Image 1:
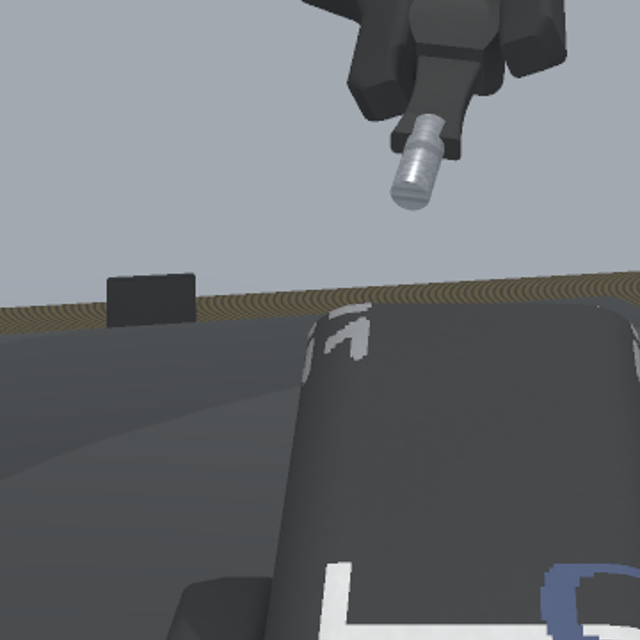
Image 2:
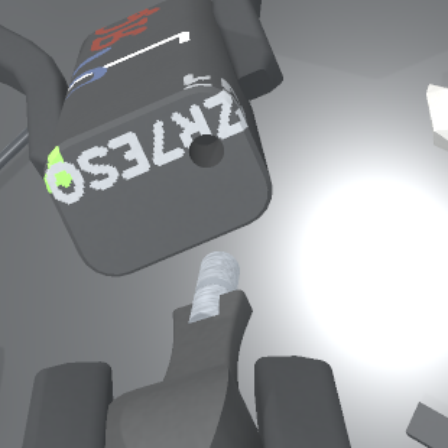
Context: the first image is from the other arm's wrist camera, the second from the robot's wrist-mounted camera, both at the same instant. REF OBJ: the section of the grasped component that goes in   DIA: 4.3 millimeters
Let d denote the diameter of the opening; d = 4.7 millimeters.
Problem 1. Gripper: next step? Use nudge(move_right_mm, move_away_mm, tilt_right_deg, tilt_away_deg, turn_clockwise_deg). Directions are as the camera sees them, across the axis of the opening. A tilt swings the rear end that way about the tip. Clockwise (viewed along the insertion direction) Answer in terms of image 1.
nudge(-1.2, -3.2, -10, 1, 0)

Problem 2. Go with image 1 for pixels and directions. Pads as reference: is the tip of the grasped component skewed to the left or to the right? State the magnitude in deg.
left, 9°
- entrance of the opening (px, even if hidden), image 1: (384, 366)
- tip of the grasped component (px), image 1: (409, 196)
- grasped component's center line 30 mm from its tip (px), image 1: (461, 32)
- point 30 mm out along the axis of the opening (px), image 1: (402, 140)
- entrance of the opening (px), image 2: (206, 151)
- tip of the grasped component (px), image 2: (220, 268)
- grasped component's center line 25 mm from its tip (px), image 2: (191, 432)
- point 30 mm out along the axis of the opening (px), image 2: (218, 261)
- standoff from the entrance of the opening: 25 mm
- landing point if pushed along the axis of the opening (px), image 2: (210, 175)
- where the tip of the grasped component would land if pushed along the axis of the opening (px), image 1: (396, 390)
